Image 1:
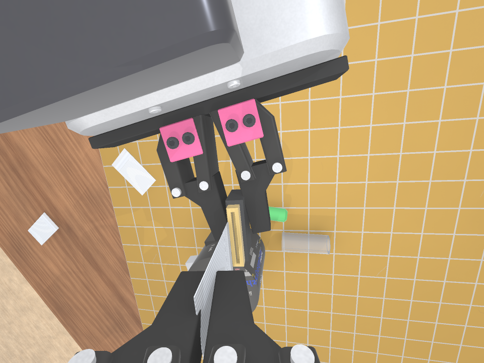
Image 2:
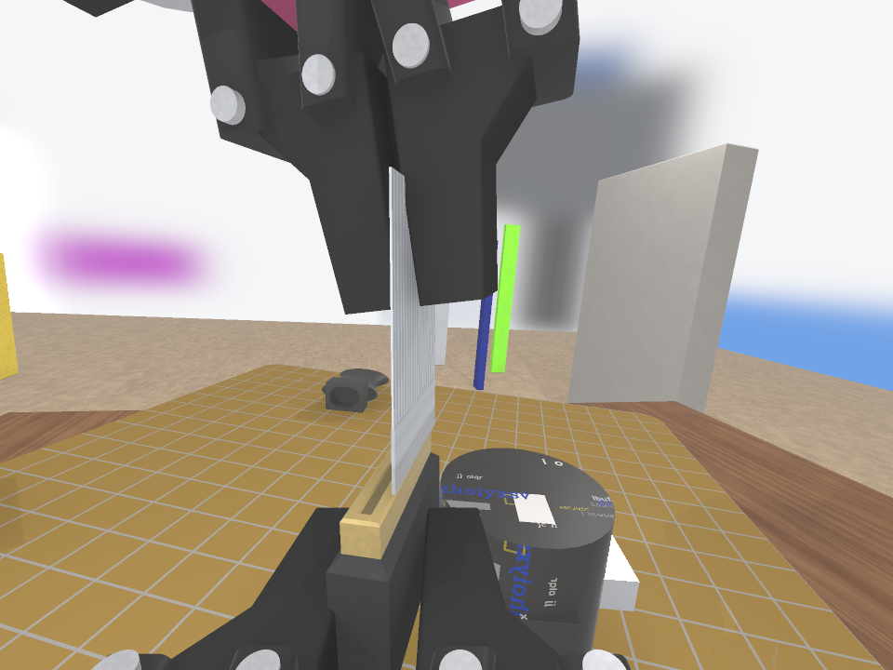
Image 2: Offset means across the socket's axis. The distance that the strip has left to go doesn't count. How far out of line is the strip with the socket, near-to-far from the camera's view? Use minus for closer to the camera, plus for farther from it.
+2.9 mm
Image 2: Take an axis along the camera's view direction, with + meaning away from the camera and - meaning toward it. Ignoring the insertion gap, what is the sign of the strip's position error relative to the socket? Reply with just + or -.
+
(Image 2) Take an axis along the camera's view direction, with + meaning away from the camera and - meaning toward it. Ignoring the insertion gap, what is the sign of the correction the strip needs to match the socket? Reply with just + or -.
-
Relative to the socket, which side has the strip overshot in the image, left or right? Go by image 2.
Right
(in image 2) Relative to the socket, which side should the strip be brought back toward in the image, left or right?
Left
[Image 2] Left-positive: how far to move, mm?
3.7 mm
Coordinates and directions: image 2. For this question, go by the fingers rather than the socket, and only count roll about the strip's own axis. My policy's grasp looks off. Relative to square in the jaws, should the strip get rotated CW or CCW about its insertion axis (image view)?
CW
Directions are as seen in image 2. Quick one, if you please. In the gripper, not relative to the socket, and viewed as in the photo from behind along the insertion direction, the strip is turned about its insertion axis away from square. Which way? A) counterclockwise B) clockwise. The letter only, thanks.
A
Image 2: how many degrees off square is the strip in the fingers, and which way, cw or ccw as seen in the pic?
4° ccw
